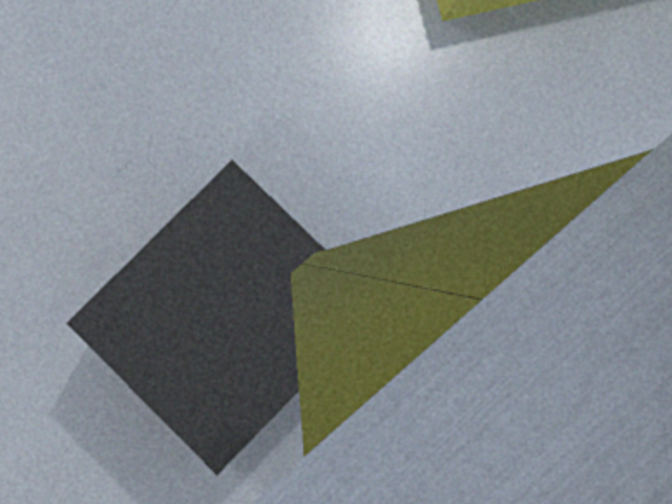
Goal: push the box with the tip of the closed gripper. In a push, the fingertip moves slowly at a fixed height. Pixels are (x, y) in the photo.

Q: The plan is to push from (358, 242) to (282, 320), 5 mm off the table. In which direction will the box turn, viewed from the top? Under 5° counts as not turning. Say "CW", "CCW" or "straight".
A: CW
